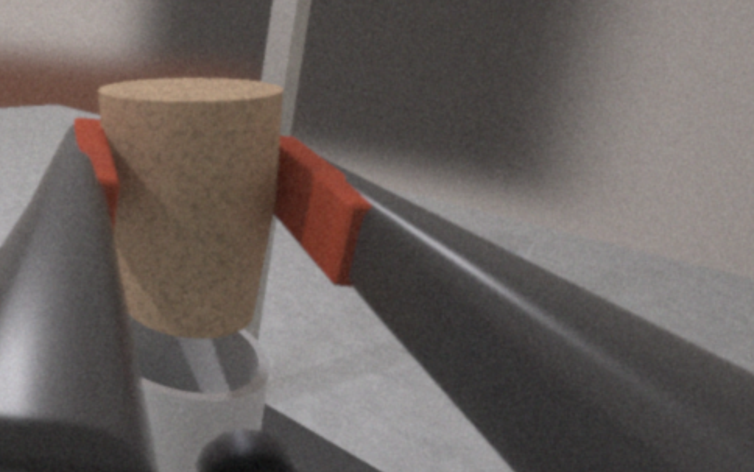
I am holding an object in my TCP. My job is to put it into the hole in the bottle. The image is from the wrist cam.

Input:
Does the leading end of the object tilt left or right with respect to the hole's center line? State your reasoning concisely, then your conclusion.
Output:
Leading end at (186, 303)
30 mm back along its center line: (186, 165)
If it were straight, that would be at (205, 165)
The difference has a component of 18.4 px left
At about 5.16 px/mm, that's 18.4 / 5.16 = 3.6 mm
Its upper end leans asin(3.6 / 30) = 7° that way, so its leading end points right
=> right
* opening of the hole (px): (175, 340)
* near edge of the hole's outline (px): (168, 387)
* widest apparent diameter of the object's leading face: 130 px
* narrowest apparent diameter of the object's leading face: 62 px
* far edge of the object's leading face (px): (189, 275)
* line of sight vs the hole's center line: 60°
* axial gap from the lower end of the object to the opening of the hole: 8.7 mm
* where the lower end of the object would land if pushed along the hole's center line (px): (181, 341)
